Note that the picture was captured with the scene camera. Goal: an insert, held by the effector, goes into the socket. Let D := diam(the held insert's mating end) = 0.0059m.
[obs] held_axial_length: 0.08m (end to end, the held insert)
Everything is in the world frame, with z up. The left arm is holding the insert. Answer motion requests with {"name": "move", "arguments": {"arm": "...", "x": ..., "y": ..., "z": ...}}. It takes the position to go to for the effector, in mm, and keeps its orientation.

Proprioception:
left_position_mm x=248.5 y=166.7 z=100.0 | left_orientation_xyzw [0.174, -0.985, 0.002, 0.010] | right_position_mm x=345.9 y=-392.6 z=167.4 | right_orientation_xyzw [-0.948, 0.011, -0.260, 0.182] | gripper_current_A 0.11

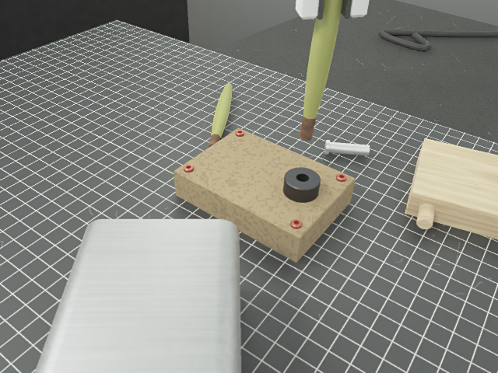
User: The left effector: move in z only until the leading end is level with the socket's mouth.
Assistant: {"name": "move", "arguments": {"arm": "left", "x": 248.5, "y": 166.7, "z": 79.9}}
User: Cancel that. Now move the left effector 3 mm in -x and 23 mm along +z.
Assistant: {"name": "move", "arguments": {"arm": "left", "x": 245.5, "y": 166.7, "z": 123.0}}
